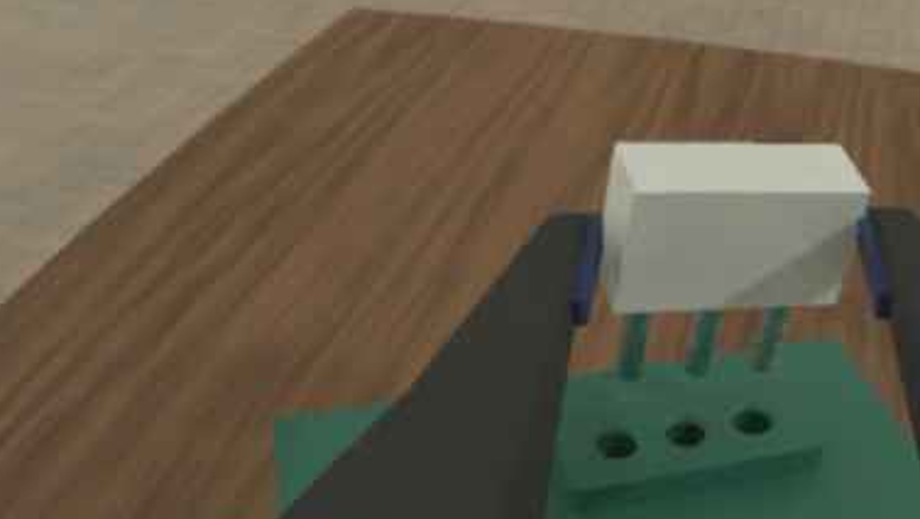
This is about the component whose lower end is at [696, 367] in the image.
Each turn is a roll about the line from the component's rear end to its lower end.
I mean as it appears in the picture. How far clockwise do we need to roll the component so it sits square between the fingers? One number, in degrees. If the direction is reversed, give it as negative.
16
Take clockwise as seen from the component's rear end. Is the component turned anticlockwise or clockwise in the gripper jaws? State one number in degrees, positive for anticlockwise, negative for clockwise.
16
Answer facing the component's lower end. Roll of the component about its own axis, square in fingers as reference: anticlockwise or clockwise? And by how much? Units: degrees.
Clockwise, 16°
